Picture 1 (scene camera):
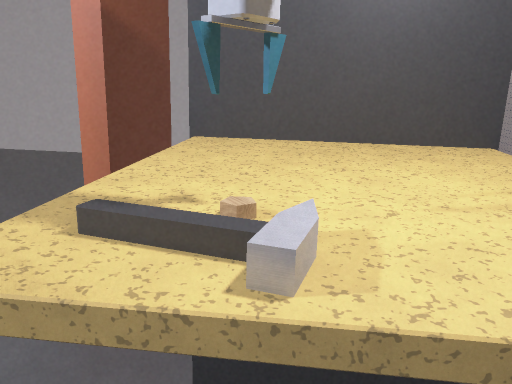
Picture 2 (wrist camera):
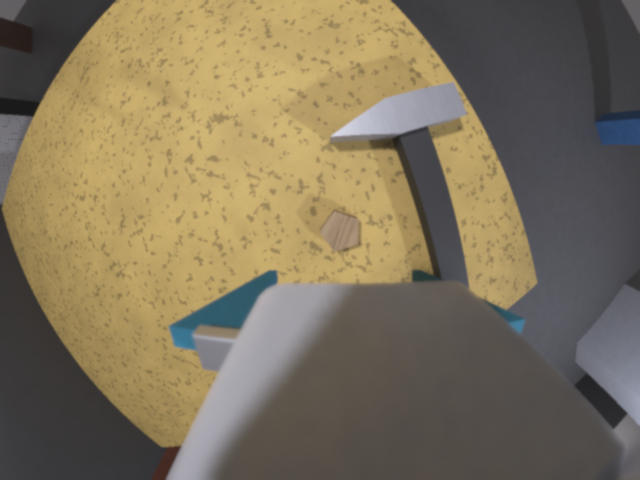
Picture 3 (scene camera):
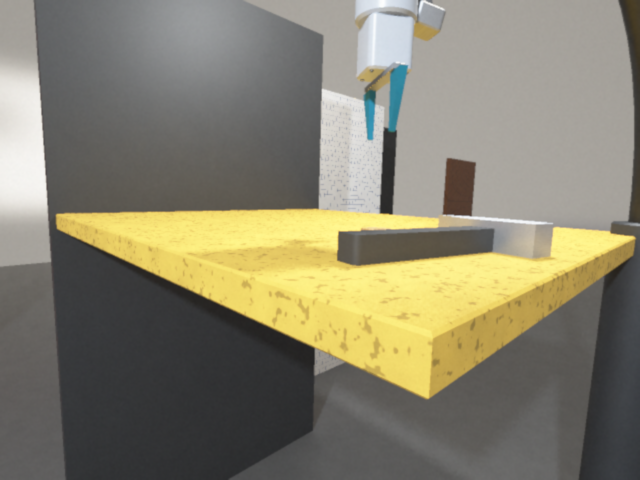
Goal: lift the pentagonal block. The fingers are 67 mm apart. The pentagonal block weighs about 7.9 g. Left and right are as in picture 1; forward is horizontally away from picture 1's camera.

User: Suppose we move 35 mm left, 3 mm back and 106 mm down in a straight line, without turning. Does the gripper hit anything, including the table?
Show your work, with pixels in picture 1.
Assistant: Path of the gripper's tip: (242, 94) to (205, 203)
Height above the table: 118 mm to 12 mm
Nothing is in the way.
Answer: No.
